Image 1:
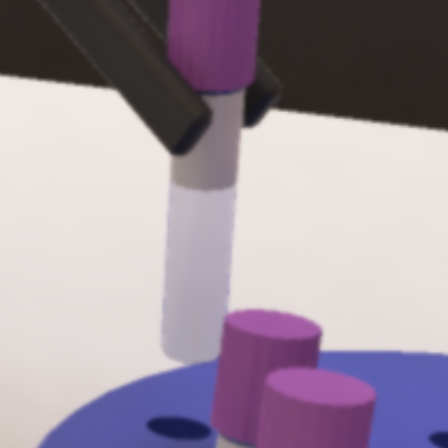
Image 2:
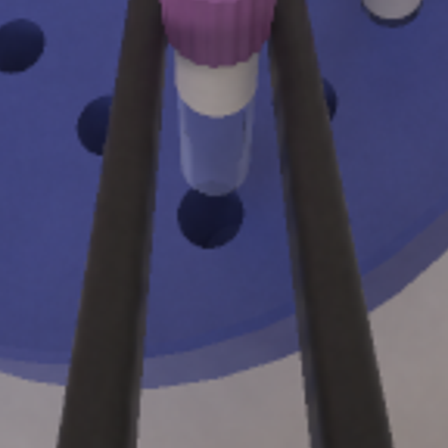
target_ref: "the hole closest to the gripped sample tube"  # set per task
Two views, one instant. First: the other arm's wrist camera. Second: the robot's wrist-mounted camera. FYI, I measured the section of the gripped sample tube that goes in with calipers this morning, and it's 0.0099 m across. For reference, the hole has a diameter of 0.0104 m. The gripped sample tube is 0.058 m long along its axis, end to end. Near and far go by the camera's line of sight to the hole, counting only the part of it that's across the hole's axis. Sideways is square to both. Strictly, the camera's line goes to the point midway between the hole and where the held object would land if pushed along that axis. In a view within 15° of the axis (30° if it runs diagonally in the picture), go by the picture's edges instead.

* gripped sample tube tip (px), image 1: [192, 351]
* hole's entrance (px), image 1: [179, 428]
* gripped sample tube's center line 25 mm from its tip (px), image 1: [202, 199]
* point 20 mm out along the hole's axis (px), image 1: [194, 307]
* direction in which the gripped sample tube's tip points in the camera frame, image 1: [-0.01, 0.89, 0.45]
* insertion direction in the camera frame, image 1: [-0.09, 0.95, 0.30]
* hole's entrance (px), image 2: [210, 214]
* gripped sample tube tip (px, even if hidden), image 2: [215, 164]
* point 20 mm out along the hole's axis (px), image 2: [186, 173]
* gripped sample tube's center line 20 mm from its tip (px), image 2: [216, 106]
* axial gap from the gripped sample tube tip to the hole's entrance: 14 mm
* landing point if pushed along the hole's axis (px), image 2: [230, 194]
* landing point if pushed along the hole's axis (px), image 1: [181, 438]

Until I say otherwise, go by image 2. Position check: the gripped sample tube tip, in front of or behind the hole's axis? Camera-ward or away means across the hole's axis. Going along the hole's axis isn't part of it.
behind

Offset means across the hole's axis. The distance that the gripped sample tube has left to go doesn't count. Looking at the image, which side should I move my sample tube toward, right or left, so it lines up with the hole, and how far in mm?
Left, 4 mm

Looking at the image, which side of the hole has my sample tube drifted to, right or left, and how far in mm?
Right, 4 mm

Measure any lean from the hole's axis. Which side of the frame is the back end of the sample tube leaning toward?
Right

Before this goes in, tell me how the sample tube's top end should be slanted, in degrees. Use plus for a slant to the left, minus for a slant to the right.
+10°
